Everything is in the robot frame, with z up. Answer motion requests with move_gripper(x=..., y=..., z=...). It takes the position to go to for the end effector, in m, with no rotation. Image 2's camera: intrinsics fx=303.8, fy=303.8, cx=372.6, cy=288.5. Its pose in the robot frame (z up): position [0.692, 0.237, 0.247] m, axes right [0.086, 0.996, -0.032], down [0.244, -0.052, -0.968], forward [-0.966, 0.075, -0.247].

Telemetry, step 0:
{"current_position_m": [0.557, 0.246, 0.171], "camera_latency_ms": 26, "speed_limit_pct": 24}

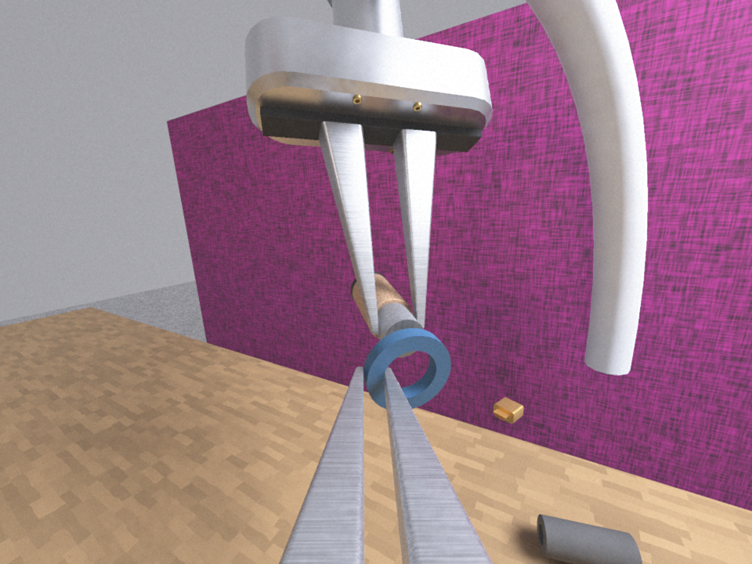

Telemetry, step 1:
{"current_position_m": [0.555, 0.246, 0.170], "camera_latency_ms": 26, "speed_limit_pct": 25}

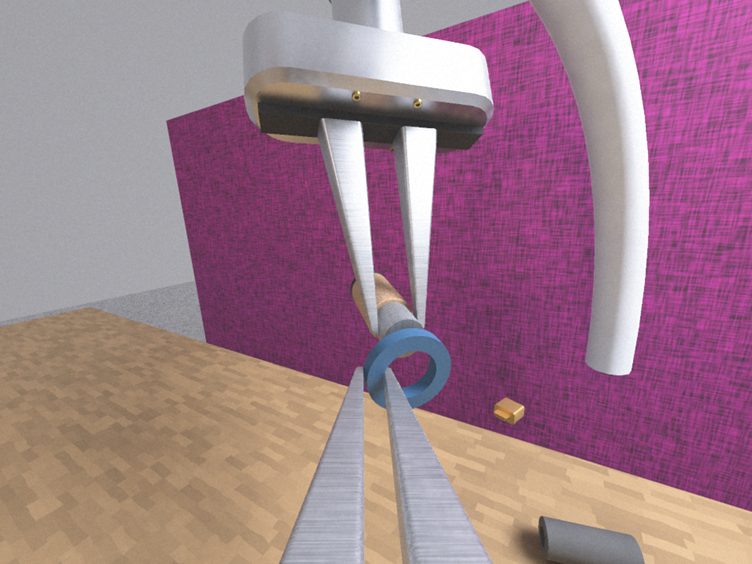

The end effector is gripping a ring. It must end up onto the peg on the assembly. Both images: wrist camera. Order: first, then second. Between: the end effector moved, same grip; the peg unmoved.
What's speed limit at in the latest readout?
25%
